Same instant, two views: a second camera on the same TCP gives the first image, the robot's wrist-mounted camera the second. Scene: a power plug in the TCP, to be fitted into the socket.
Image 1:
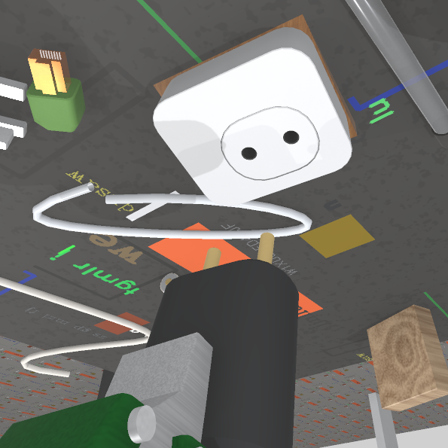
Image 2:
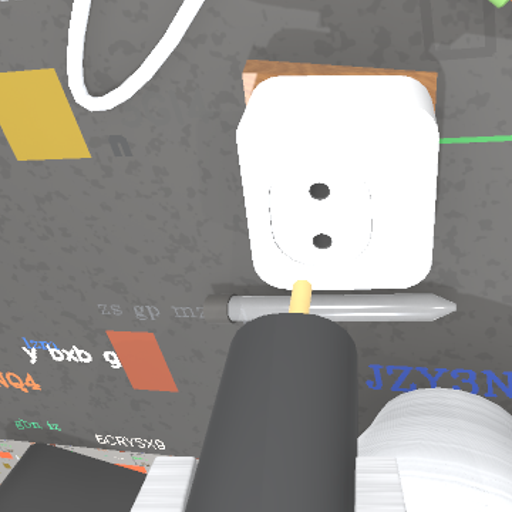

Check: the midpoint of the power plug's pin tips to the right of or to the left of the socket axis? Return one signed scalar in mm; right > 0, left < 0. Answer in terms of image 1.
-5.9

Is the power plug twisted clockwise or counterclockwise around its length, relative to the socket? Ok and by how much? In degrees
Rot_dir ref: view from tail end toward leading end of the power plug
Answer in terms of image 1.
0 degrees

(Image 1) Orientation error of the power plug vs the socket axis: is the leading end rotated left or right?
Right

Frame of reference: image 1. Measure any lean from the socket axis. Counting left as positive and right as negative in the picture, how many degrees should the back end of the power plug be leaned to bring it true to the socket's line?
-2°

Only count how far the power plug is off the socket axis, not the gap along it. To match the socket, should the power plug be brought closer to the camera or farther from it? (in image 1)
Closer

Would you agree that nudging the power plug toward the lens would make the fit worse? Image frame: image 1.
No
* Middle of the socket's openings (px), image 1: (269, 145)
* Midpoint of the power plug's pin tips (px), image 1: (240, 243)
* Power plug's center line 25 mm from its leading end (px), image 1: (227, 313)
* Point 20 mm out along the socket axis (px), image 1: (266, 176)
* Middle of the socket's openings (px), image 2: (320, 217)
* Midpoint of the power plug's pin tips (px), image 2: (304, 317)
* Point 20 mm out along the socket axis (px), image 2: (316, 257)
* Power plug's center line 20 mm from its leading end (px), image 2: (295, 385)
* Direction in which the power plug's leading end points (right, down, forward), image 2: [0.00, -0.48, 0.88]
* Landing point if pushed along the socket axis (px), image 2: (320, 198)
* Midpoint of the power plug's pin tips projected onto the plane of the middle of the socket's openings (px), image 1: (254, 151)
